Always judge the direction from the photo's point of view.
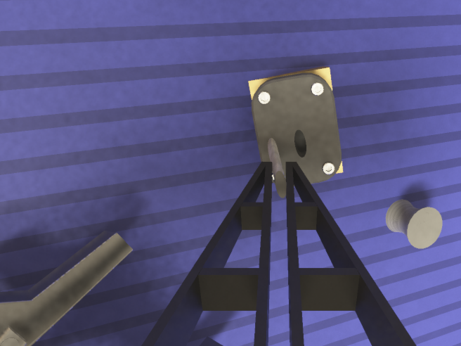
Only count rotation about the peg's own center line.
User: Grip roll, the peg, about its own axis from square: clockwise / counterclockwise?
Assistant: counterclockwise
